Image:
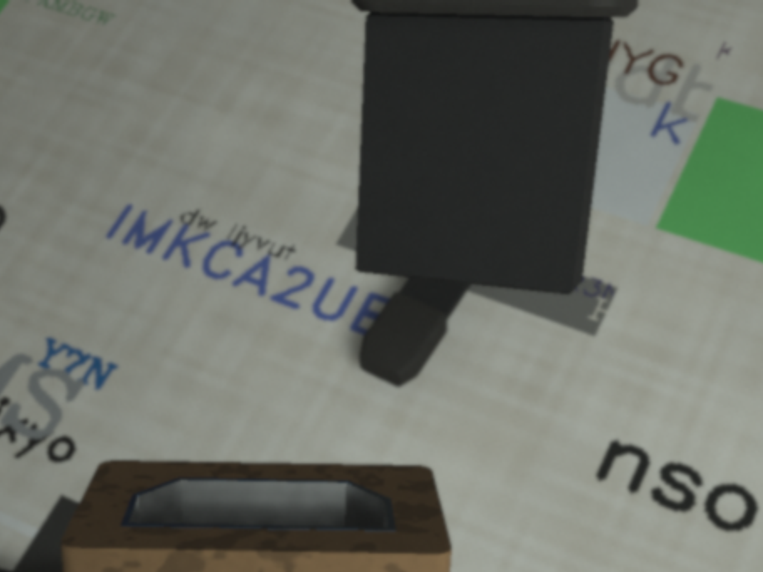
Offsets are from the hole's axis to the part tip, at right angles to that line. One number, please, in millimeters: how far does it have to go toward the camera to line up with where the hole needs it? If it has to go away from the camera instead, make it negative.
+16.6 mm

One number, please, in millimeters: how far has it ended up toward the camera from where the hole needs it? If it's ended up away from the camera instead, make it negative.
-16.6 mm

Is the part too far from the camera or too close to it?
Too far from the camera, by 16.6 mm.

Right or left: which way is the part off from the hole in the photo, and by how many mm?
Right, 14.2 mm

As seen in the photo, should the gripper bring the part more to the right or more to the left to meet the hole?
It should bring it more to the left.

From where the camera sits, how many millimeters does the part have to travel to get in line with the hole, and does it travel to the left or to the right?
14.2 mm, to the left
